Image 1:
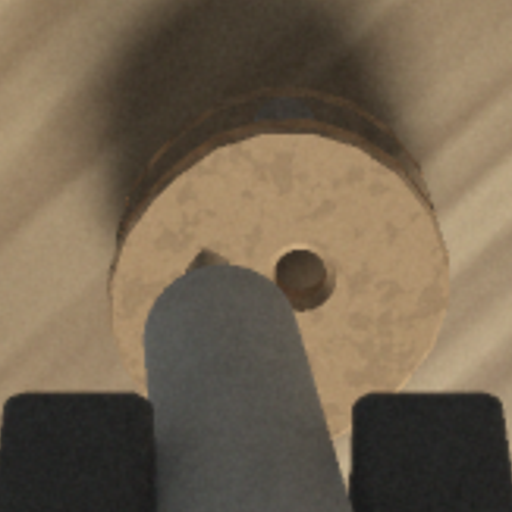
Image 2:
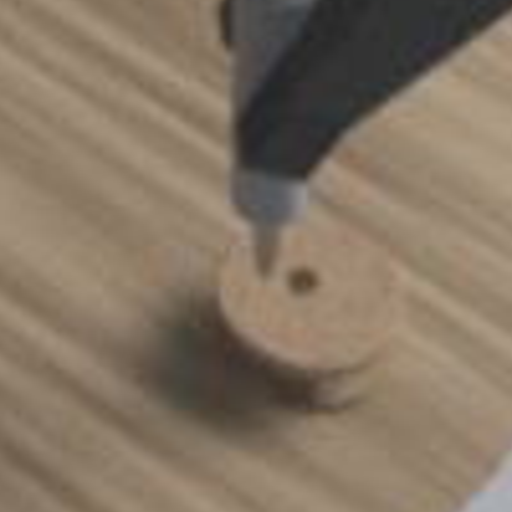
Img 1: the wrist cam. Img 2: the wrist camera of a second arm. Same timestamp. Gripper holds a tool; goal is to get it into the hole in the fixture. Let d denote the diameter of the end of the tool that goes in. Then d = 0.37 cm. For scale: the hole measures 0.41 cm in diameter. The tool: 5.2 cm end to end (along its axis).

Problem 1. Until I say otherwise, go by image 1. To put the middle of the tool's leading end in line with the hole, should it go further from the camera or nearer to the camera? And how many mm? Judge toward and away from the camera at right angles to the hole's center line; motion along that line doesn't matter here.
6 mm further
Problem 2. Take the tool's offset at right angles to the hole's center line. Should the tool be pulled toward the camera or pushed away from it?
pushed
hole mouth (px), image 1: [300, 277]
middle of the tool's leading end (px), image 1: [205, 250]
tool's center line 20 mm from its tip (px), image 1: [226, 368]
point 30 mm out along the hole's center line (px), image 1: [315, 458]
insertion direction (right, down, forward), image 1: [0.02, -0.15, 0.99]
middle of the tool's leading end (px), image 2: [265, 280]
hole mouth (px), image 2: [299, 281]
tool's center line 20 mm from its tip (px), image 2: [269, 172]
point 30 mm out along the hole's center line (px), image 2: [311, 139]
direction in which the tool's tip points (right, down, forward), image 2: [-0.04, 0.59, 0.80]
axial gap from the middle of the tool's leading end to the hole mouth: 11 mm
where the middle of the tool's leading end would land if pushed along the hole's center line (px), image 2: [262, 326]
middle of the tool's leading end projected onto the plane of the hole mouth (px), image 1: [208, 202]
